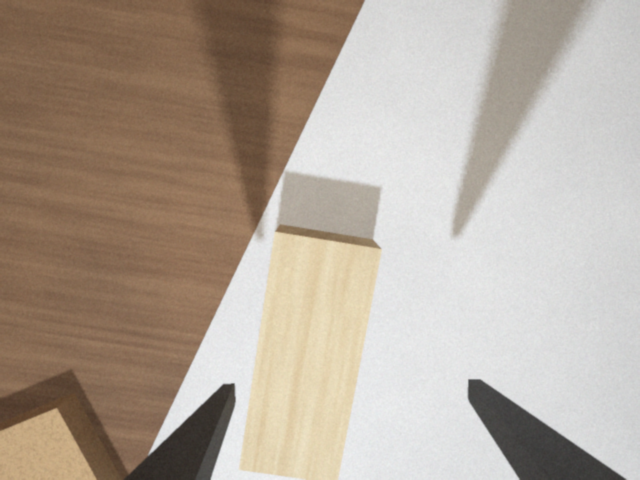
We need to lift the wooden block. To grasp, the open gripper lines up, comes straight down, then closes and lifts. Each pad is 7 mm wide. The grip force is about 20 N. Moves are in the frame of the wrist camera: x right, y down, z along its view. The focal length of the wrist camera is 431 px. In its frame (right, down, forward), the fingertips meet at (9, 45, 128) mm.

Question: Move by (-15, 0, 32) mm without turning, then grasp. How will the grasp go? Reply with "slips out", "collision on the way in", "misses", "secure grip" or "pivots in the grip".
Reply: secure grip

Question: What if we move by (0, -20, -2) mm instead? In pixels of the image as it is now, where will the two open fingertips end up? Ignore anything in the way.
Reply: (234, 325) and (469, 321)
